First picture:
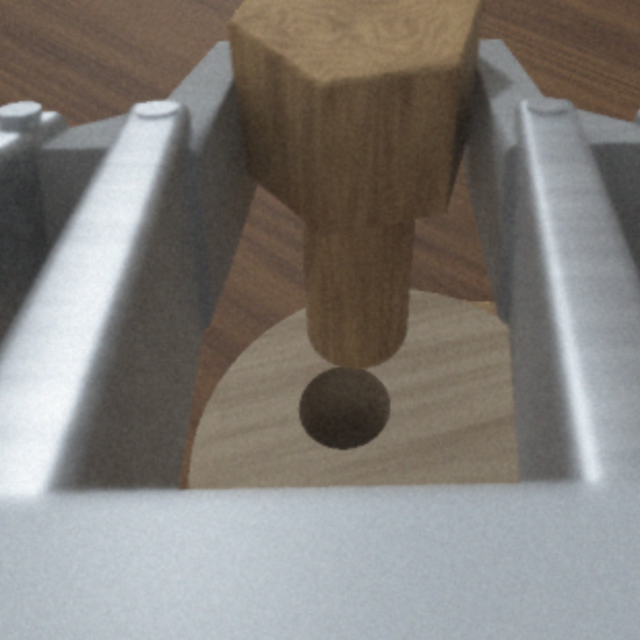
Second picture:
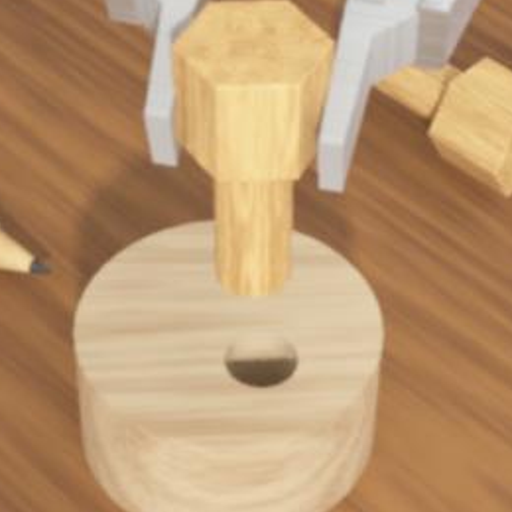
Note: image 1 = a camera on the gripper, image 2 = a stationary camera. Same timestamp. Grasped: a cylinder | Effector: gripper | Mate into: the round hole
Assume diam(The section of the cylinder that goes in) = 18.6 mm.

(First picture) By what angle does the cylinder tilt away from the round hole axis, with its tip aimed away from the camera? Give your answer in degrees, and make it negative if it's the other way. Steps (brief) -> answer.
Tip at [357, 331]
50 mm back along its center line: [359, 131]
If it were straight, that would be at [353, 129]
The difference has a component of 2.9 px closer to the camera
At about 4.38 px/mm, that's 2.9 / 4.38 = 0.7 mm
Its tail end leans asin(0.7 / 50) = 1° that way, so its tip points farther from the camera
Answer: +1
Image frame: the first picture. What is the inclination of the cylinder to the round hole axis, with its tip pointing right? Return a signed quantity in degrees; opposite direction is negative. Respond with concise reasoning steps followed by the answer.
Tip at [357, 331]
50 mm back along its center line: [359, 131]
If it were straight, that would be at [353, 129]
The difference has a component of 5.8 px right
At about 6.64 px/mm, that's 5.8 / 6.64 = 0.9 mm
Its tail end leans asin(0.9 / 50) = 1° that way, so its tip points left
Answer: -1
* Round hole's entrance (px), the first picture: [344, 406]
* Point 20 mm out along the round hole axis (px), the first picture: [342, 348]
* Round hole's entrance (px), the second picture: [261, 359]
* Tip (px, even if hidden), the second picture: [253, 276]
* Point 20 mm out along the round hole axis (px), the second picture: [262, 306]
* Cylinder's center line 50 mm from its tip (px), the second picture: [253, 122]
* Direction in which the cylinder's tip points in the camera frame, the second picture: [-0.08, 0.70, 0.71]
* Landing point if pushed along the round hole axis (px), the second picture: [251, 352]
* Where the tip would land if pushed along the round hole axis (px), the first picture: [358, 415]
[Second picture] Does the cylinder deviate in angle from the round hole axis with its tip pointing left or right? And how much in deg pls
Right, 1°
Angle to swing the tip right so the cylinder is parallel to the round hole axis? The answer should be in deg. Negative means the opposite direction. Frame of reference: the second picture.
-1
